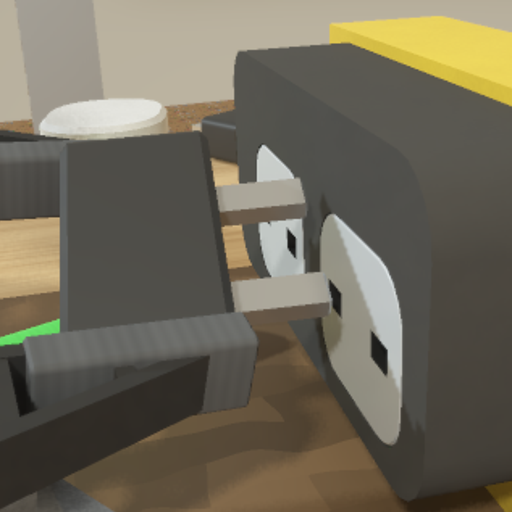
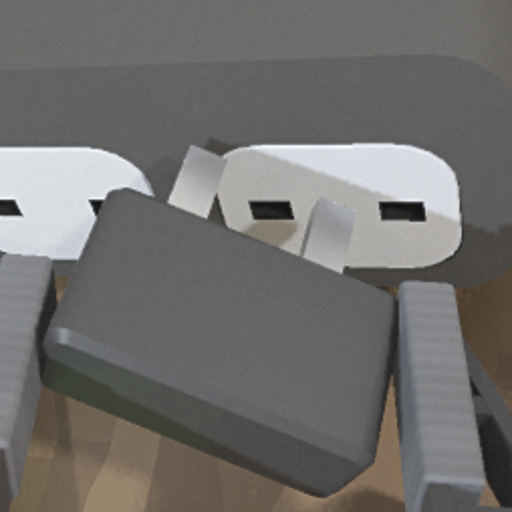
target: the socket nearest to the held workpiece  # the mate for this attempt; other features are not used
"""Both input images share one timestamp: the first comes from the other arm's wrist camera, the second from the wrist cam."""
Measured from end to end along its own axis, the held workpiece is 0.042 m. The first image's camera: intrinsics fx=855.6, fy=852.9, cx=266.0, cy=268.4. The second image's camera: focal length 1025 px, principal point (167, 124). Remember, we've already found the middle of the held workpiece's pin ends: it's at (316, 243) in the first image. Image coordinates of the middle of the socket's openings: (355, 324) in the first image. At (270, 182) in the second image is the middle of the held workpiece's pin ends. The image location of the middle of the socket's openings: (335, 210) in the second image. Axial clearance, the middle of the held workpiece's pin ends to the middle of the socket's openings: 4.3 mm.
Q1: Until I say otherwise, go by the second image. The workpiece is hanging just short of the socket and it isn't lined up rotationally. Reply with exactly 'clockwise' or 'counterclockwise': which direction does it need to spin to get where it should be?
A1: counterclockwise
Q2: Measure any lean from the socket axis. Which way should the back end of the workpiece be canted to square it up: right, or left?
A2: It should be canted right.
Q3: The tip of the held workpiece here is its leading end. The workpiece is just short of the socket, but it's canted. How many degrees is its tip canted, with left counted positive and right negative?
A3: -6°
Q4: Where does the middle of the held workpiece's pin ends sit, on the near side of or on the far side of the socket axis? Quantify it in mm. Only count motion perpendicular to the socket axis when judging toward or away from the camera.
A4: 10 mm to the near side
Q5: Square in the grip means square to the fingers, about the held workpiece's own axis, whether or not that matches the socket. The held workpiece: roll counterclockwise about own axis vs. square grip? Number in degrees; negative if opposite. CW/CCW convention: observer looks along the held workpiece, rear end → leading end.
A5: -14
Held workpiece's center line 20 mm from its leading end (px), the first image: (200, 255)
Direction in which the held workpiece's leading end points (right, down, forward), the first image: [0.99, -0.11, 0.10]
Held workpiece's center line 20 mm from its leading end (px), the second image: (237, 286)
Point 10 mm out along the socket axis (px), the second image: (329, 259)
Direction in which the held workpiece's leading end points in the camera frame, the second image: [0.30, -0.74, 0.60]
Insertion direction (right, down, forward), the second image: [0.21, -0.72, 0.66]
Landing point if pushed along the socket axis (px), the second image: (274, 162)
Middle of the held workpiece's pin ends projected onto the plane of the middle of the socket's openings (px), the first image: (339, 240)
